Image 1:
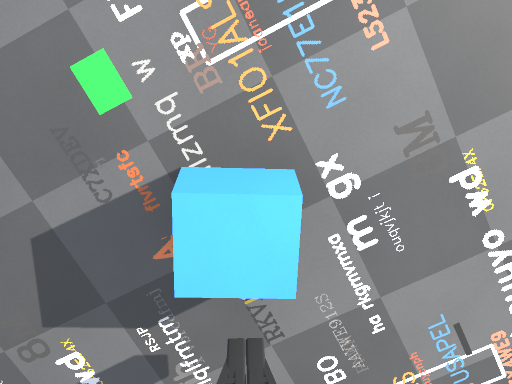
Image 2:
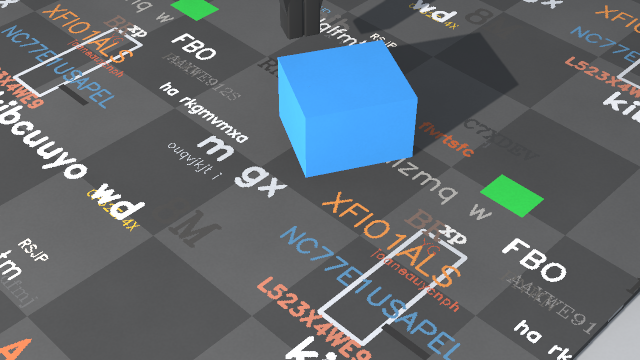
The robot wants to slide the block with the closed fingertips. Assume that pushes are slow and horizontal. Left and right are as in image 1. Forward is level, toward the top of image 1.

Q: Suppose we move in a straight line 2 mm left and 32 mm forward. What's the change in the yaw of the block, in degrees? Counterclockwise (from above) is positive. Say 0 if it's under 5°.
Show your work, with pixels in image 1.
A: The push goes from (245, 350) to (238, 266).
In image 1, it goes mostly up.
The center of mass is at (236, 230). Projected to the push's height, it's at (236, 237).
The push's line passes through the center of mass.
Pushing up, through the center of mass, slides it with almost no turn.
Answer: 0

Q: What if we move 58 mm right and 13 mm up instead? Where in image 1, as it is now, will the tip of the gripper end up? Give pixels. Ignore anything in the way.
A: (431, 373)
